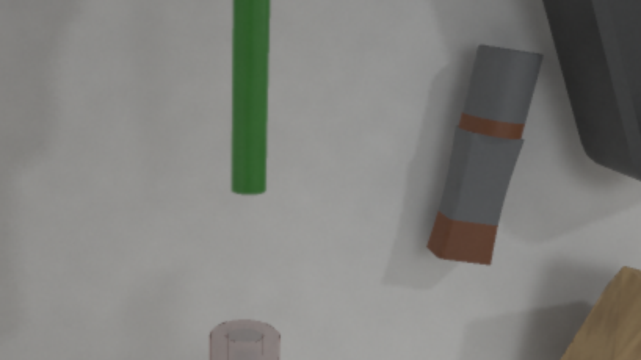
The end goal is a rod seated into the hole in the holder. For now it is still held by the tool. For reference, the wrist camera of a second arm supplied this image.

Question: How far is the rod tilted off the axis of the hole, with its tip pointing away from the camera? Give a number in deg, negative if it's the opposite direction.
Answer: 0
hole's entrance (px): [244, 332]
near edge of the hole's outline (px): [244, 340]
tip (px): [248, 190]
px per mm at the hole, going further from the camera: 2.9
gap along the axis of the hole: 20 mm
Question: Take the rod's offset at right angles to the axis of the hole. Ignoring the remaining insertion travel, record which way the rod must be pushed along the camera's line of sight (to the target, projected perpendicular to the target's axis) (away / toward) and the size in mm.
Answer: Toward, 3 mm
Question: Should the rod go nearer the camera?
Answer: Yes
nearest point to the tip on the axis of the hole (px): [246, 196]
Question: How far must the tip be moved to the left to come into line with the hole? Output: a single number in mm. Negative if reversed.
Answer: 0
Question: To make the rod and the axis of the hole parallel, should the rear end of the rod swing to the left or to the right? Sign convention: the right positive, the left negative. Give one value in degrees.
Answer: 0
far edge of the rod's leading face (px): [248, 186]
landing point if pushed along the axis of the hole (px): [246, 322]
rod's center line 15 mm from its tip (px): [250, 82]
